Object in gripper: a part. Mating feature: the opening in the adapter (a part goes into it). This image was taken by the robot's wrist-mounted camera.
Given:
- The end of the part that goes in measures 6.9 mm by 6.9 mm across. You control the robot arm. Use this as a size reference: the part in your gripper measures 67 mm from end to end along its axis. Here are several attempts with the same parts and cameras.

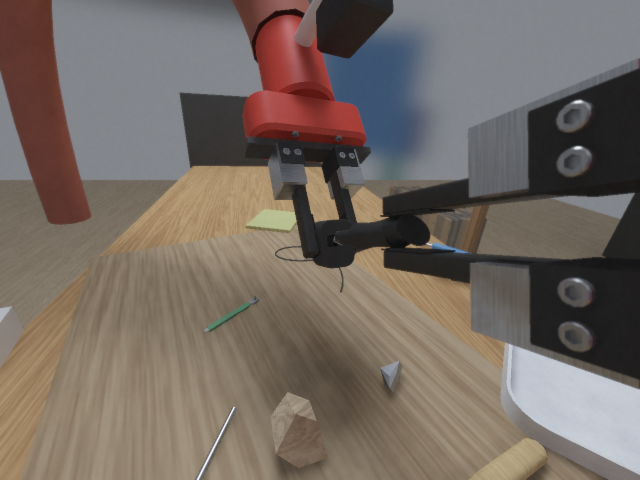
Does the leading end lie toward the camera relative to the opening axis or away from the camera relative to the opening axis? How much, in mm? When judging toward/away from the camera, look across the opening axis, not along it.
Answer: toward, 1.0 mm
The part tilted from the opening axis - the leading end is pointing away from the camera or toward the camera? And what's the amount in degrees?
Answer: away, 2°
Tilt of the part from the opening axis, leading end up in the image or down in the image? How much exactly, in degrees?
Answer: down, 3°
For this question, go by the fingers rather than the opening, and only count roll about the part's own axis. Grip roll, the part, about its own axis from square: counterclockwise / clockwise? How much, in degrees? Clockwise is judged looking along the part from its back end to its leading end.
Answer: clockwise, 25°
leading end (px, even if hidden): (338, 238)
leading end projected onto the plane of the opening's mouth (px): (331, 238)
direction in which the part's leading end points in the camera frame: [-0.38, 0.04, 0.92]
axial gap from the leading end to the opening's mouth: 9.9 mm

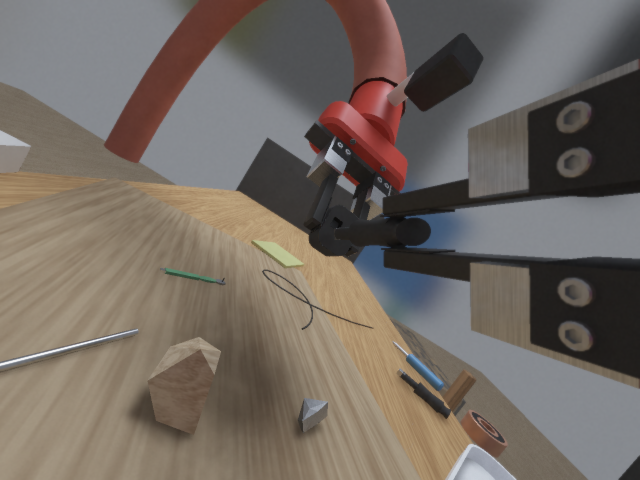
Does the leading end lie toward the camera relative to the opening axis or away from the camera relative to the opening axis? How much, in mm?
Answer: toward, 6.4 mm
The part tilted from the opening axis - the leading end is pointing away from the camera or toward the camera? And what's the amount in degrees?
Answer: away, 4°
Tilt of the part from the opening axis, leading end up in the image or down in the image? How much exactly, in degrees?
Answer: up, 4°
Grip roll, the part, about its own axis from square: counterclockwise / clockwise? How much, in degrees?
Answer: counterclockwise, 2°
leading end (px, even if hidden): (338, 233)
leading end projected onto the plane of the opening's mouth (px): (330, 235)
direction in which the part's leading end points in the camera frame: [-0.38, -0.01, 0.92]
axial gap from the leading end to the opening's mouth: 10.3 mm

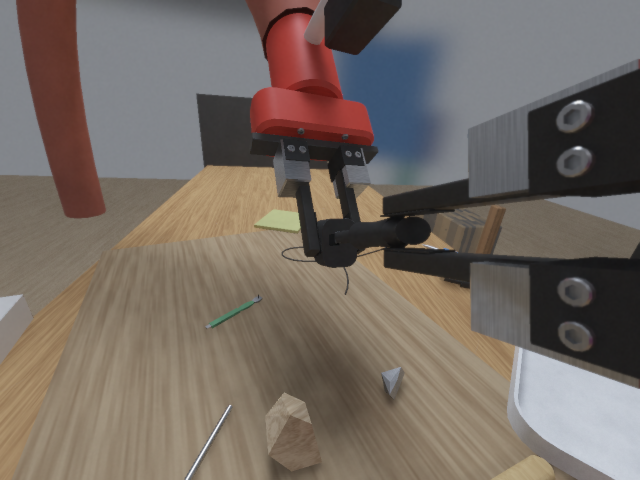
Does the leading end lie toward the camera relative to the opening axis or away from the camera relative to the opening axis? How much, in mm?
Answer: toward, 0.1 mm
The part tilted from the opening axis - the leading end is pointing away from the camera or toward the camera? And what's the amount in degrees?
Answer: 0°
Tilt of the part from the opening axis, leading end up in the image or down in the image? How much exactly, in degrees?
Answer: down, 2°
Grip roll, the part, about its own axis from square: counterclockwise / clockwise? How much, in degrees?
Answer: 0°
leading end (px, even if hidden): (338, 237)
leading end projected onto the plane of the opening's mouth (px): (334, 237)
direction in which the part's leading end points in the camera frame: [-0.38, 0.03, 0.93]
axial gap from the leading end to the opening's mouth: 6.3 mm

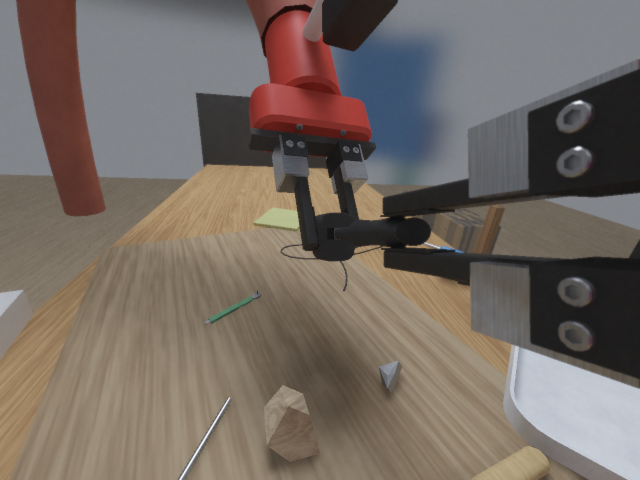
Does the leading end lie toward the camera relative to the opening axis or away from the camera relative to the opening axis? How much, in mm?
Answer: 0.0 mm
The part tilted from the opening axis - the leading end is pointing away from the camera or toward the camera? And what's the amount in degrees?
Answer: 0°
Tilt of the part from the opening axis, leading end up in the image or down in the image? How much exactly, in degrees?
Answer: 0°
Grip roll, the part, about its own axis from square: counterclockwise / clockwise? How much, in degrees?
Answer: 0°
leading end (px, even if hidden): (338, 233)
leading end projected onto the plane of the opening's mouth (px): (332, 233)
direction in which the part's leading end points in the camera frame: [-0.38, -0.01, 0.92]
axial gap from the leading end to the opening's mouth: 8.7 mm

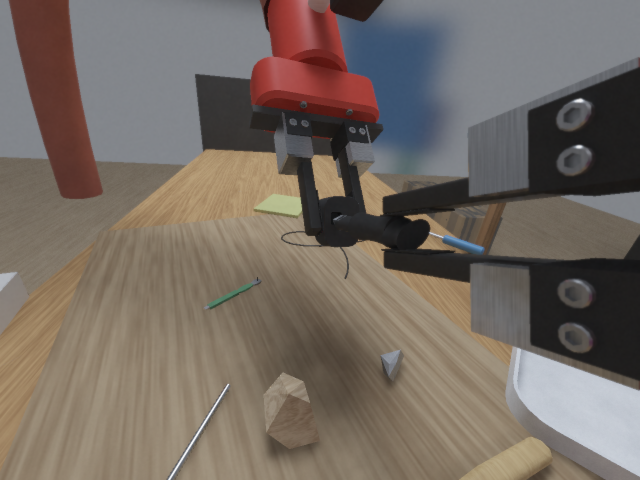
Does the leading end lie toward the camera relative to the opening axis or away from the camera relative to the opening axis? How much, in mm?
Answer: away, 0.6 mm
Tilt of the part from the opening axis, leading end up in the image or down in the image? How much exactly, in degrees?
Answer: up, 5°
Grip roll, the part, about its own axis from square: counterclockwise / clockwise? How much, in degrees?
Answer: counterclockwise, 28°
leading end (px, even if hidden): (338, 222)
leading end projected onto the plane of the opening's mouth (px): (337, 222)
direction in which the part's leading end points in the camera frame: [-0.38, -0.14, 0.91]
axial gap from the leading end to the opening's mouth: 1.4 mm

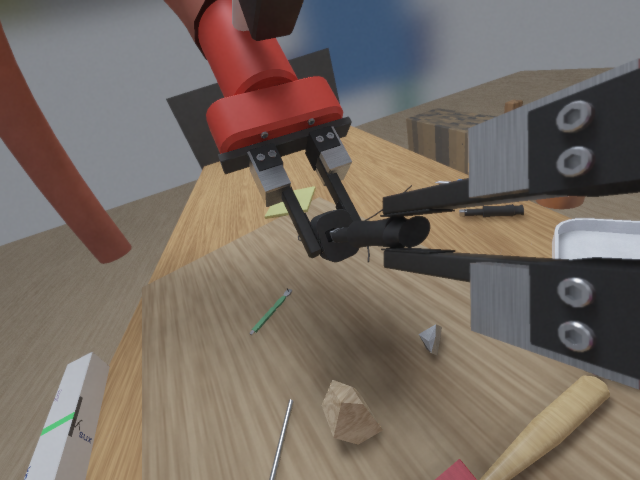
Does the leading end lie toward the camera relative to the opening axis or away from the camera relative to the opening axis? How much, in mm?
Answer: 0.0 mm
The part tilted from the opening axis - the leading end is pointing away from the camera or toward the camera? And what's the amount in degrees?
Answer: toward, 7°
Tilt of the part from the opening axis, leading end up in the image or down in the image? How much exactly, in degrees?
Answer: down, 3°
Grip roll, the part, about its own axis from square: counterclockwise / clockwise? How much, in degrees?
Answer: counterclockwise, 23°
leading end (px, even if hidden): (335, 235)
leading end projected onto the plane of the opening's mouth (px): (331, 235)
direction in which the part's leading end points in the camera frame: [-0.42, 0.01, 0.91]
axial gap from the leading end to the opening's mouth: 5.5 mm

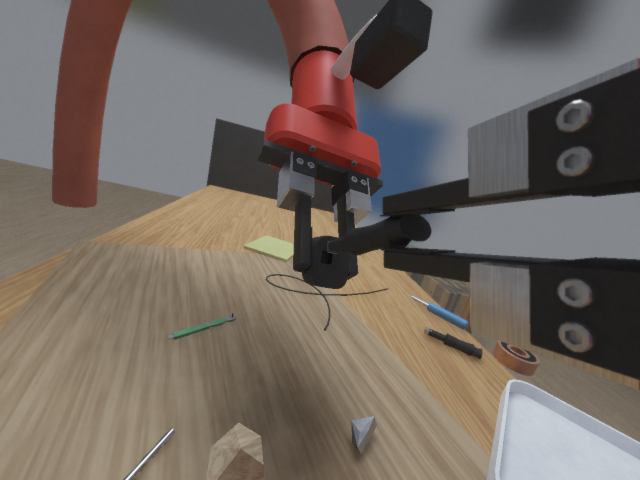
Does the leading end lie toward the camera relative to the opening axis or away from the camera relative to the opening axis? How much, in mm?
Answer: away, 2.3 mm
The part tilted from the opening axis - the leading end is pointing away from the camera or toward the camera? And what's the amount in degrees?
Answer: toward, 3°
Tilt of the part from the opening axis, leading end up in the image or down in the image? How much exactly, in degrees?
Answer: down, 5°
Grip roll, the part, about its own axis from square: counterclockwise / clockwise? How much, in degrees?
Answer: clockwise, 11°
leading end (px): (331, 247)
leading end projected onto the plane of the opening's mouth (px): (329, 247)
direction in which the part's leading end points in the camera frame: [-0.47, 0.15, 0.87]
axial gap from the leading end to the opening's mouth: 1.6 mm

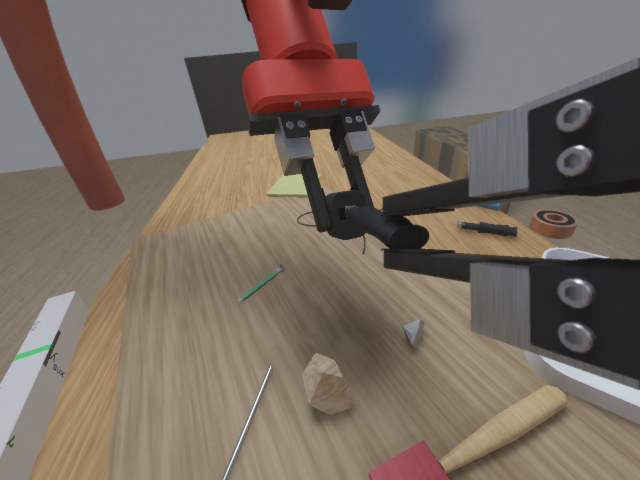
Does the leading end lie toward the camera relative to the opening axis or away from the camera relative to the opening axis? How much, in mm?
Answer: toward, 1.2 mm
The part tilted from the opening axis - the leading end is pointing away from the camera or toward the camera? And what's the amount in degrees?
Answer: away, 4°
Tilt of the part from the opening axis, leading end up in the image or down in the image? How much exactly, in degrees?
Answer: up, 8°
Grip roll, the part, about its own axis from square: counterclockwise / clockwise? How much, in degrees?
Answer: counterclockwise, 5°
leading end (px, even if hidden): (349, 211)
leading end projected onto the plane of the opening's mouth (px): (342, 210)
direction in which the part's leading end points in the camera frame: [-0.26, -0.26, 0.93]
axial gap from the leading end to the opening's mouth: 10.2 mm
